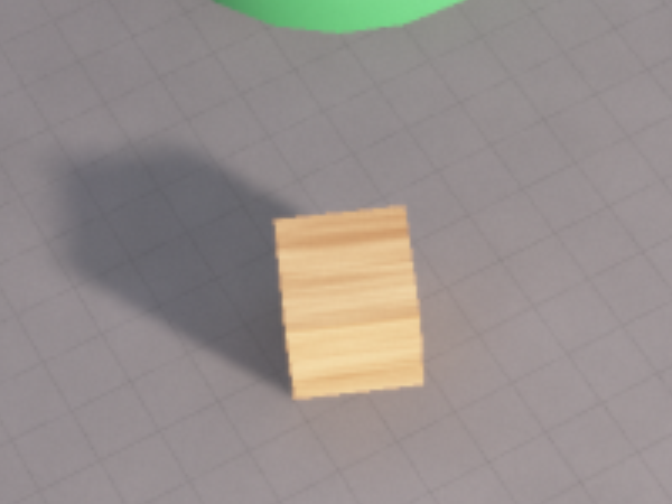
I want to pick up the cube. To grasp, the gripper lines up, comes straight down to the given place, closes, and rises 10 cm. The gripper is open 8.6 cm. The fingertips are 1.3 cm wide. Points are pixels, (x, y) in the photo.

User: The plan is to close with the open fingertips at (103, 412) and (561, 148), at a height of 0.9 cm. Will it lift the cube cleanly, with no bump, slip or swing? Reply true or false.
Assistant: true
